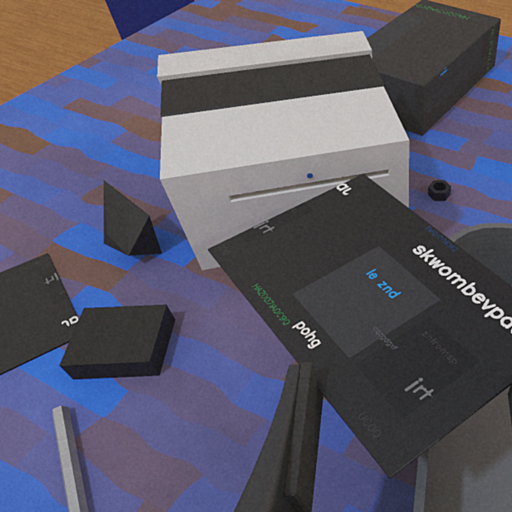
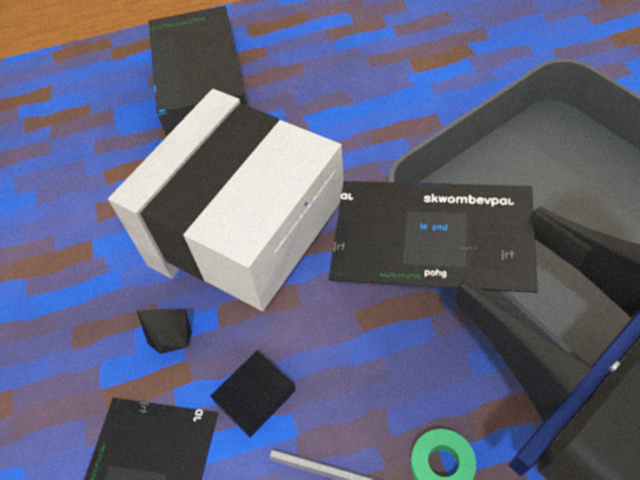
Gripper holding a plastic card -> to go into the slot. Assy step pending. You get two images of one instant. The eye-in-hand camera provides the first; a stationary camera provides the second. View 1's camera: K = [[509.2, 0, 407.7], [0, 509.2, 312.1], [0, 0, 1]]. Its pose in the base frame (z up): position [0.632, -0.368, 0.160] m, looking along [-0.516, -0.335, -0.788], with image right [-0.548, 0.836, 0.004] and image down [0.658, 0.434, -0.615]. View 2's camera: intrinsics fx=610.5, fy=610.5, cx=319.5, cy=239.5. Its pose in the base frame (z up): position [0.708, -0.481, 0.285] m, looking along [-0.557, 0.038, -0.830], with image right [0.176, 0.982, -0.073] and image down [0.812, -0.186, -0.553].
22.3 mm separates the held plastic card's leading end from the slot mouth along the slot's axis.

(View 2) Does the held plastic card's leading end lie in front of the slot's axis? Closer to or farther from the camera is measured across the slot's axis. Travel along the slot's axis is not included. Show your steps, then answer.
View 2: tip at [336, 228], slot at [306, 208]
View 1: tip at [290, 209], slot at [311, 185]
Let g be the gap along the axis, d the offset away from view 2's camera, and s the offset downward in view 2
s ≈ 2.6 mm
In view 2 it looks 15.9 mm out along the axis: 0.93 g + 0.38 d = 15.9
In view 1 it looks 5.6 mm out along the axis: 0.61 g + 0.71 d + 0.36 s = 5.6
Solving: g = 22.2 mm, d = -12.5 mm
Final answer: Yes
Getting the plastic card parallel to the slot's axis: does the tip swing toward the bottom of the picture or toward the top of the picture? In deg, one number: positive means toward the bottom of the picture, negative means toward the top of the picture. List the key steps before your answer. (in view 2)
Tip at [336, 228]
50 mm back along its center line: [448, 232]
If it were straight, that would be at [437, 273]
The difference has a component of 42.4 px toward the top of the picture
At about 2.32 px/mm, that's 42.4 / 2.32 = 18.3 mm
Its rear end leans asin(18.3 / 50) = 21° that way, so its tip points toward the bottom of the picture
Final answer: -21
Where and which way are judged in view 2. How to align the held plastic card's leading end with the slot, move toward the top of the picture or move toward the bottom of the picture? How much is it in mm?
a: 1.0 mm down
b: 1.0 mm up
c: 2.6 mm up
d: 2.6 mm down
c
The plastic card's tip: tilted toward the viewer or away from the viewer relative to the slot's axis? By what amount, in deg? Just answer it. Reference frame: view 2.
9° toward
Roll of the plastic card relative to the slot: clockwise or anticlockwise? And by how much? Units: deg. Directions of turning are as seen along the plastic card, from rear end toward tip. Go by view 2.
2° anticlockwise
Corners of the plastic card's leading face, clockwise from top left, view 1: [211, 246], [359, 174], [359, 177], [212, 248]
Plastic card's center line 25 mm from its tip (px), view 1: [335, 252]
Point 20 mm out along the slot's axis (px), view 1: [321, 223]
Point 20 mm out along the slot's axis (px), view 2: [342, 224]
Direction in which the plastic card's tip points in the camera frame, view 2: [-0.98, -0.05, 0.19]
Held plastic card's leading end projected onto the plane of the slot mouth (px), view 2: [294, 209]
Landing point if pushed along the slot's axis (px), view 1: [281, 166]
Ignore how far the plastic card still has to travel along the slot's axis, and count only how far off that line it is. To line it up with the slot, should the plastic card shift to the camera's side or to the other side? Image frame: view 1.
the other side
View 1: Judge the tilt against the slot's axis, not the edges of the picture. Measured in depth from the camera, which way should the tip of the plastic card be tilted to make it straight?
Toward the camera
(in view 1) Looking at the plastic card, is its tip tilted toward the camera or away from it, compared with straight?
away
